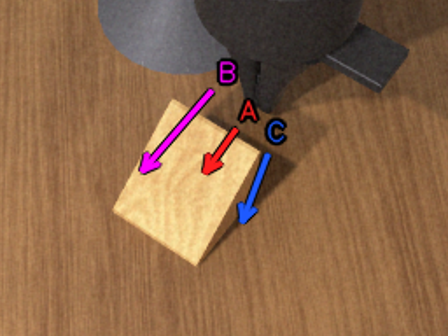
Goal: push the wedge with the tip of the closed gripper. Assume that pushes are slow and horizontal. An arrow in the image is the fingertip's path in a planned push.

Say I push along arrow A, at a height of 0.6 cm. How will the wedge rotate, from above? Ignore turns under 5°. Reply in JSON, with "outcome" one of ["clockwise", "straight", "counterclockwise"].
{"outcome": "straight"}
